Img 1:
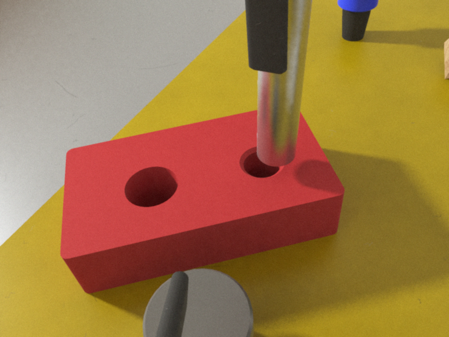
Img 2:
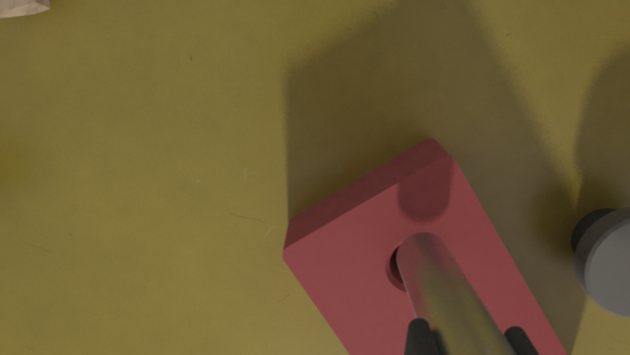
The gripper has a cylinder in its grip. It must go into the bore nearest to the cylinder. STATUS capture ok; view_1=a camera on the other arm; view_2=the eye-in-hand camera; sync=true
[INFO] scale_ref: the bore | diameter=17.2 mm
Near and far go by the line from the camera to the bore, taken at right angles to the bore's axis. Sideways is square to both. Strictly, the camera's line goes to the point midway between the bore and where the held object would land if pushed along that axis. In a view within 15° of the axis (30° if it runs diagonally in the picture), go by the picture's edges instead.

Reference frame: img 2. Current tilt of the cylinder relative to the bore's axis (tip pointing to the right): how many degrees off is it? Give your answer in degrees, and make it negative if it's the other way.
-1
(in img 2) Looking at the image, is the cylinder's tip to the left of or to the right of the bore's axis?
Right
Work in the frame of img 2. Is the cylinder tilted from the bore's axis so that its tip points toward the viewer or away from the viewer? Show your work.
Tip at [422, 257]
50 mm back along its center line: [463, 341]
If it were straight, that would be at [461, 349]
The difference has a component of 6.8 px toward the viewer
At about 3.81 px/mm, that's 6.8 / 3.81 = 1.8 mm
Its back end leans asin(1.8 / 50) = 2° that way, so its tip points away from the viewer
So: Away
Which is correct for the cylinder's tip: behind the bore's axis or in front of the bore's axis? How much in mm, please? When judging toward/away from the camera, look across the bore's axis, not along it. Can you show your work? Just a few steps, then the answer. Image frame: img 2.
Img 2: tip at [422, 257], bore at [415, 265]
Img 1: tip at [276, 152], bore at [262, 161]
Let g be the gap along the axis, d the offset away from img 2's camera, and s the offset to the right in img 2
s ≈ 3.2 mm
In img 2 it looks -1.7 mm out along the axis: 0.46 g + 0.89 d - 0.02 s = -1.7
In img 1 it looks 3.8 mm out along the axis: 0.7 g - 0.06 d - 0.71 s = 3.8
Solving: g = 8.2 mm, d = -6.1 mm
So: In front, 6.1 mm
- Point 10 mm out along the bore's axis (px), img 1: [261, 145]
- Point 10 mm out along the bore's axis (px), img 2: [420, 279]
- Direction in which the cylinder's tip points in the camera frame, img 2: [0.01, -0.23, 0.97]
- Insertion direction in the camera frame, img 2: [0.02, -0.28, 0.96]
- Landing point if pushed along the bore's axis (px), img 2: [418, 247]
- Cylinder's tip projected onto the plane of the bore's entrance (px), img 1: [276, 165]
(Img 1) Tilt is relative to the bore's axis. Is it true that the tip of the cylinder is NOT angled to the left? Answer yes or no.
no
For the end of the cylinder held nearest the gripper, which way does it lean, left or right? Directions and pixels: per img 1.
right
